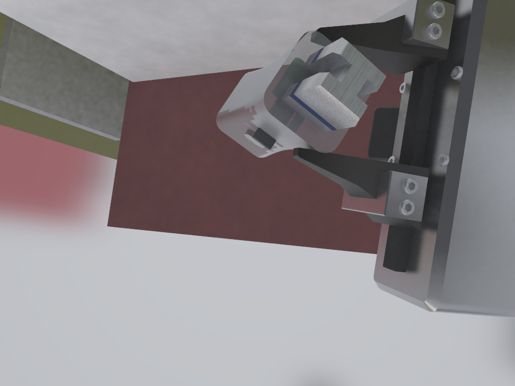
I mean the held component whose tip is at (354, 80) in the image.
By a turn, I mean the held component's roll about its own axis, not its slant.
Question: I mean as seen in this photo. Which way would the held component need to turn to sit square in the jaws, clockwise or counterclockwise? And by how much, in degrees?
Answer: counterclockwise, 25.2°
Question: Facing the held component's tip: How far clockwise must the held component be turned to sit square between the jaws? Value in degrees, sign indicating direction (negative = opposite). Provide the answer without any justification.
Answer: -25.2
